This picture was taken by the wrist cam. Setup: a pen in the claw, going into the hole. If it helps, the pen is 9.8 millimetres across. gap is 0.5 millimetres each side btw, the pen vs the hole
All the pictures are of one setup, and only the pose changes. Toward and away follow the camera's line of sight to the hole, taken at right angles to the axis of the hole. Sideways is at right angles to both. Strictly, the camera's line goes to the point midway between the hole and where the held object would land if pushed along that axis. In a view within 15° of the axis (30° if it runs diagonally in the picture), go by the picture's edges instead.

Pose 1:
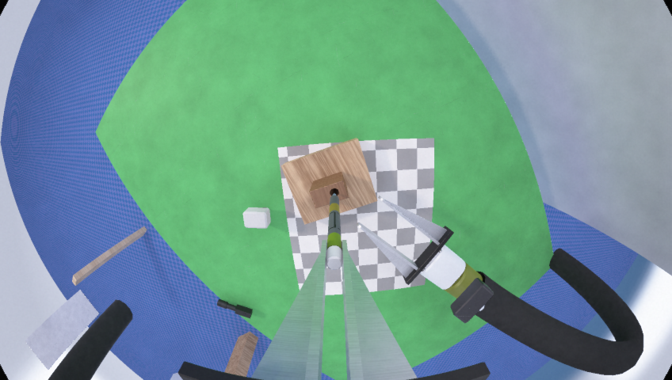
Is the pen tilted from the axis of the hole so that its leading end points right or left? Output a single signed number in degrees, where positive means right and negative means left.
0
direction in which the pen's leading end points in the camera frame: [-0.01, -0.26, 0.96]
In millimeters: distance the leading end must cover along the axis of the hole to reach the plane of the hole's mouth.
Can't tell exactly from this far: roughly 0 to 23 mm. A closer look would settle it.

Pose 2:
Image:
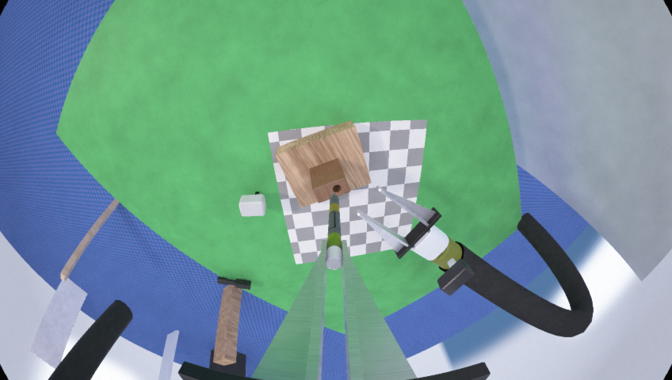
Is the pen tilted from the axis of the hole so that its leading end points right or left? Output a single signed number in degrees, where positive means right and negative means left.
+4
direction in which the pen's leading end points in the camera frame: [-0.01, -0.26, 0.96]
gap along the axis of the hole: 9 mm

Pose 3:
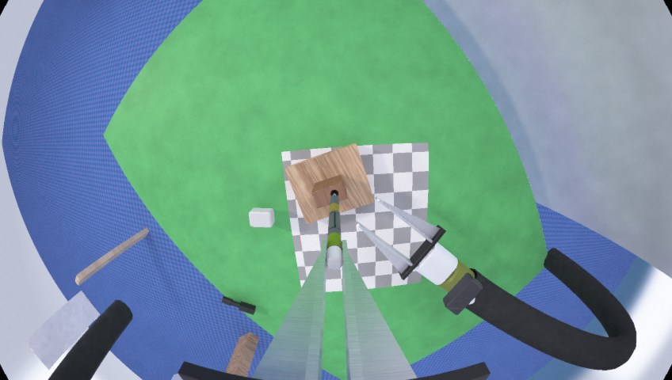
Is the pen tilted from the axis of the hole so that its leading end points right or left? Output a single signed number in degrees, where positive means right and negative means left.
0
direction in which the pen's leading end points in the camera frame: [-0.01, -0.26, 0.96]
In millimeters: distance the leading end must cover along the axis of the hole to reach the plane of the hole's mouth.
Can't tell exactly from this far: roughly 18 to 49 mm. A closer look would settle it.

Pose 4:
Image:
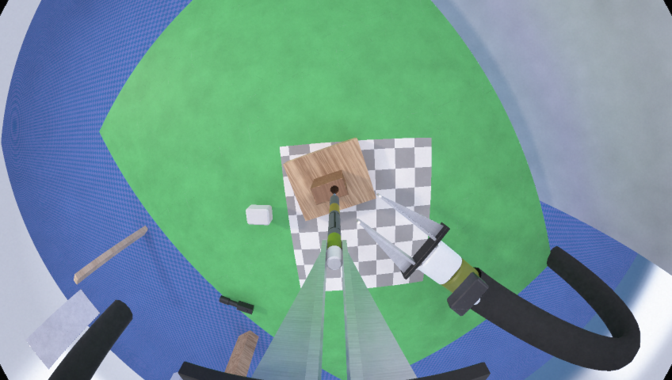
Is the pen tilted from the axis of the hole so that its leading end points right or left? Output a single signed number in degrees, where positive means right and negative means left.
0
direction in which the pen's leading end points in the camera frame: [0.00, -0.26, 0.96]
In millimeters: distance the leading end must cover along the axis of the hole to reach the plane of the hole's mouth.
Can't tell exactly from this far: roughly 7 to 37 mm. A closer look would settle it.

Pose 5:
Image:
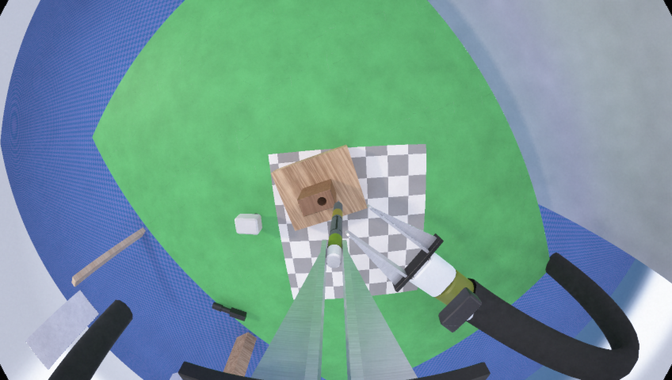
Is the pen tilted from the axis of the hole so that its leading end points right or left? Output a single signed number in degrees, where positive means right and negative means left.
+2
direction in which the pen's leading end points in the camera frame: [0.03, -0.19, 0.98]
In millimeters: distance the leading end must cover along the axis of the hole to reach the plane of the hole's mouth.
Can't tell exactly from this far: roughly 0 to 22 mm. A closer look would settle it.

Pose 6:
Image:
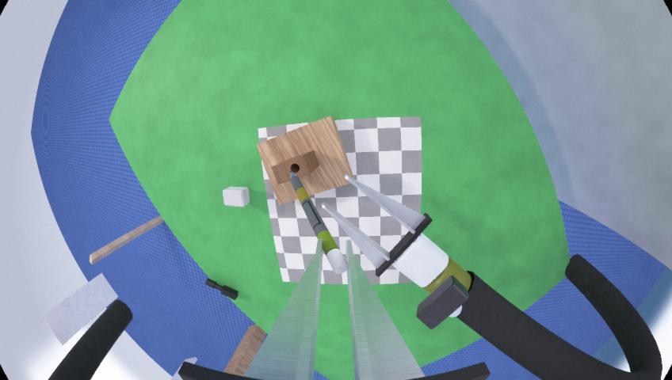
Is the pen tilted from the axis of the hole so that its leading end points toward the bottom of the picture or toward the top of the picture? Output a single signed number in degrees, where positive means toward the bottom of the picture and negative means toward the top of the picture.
-26
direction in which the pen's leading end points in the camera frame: [-0.36, -0.46, 0.81]
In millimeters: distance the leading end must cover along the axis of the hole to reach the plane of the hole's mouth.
Can't tell exactly from this far: roughly 2 to 31 mm. A closer look would settle it.

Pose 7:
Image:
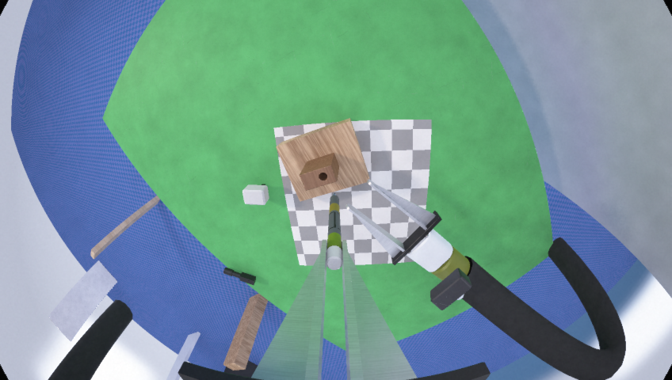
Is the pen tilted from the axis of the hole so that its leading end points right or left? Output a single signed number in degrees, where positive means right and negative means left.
-2
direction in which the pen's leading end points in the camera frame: [-0.01, -0.26, 0.96]
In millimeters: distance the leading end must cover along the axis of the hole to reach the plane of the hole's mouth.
Can't tell exactly from this far: roughly 11 to 41 mm. A closer look would settle it.

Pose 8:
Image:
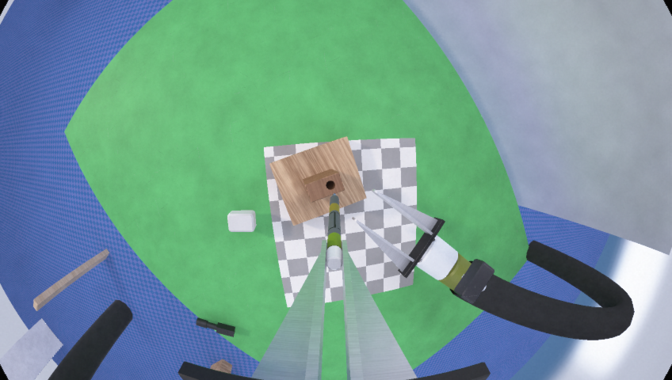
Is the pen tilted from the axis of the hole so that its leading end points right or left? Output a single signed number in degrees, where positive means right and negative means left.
+10
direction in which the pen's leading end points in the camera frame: [-0.01, -0.26, 0.96]
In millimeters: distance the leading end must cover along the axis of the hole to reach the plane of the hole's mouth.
Can't tell exactly when looking along the axis: roughly 0 to 21 mm. A look from the side would help.
